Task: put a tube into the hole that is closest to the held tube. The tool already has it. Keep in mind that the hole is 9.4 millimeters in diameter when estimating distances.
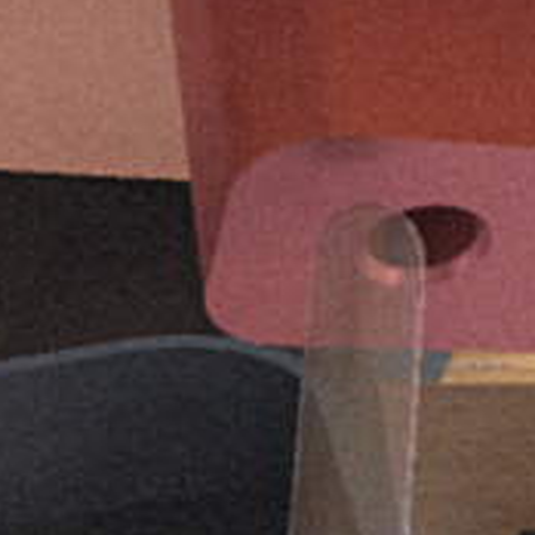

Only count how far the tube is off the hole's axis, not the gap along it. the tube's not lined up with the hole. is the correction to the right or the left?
to the right
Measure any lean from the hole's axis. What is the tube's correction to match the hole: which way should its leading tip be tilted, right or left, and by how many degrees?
Left, 10 degrees
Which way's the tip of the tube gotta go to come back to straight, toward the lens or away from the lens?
Toward
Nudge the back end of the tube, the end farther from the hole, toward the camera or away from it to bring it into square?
Away from it
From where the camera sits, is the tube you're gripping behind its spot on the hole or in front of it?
In front
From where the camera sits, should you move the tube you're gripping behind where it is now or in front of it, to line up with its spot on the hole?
Behind
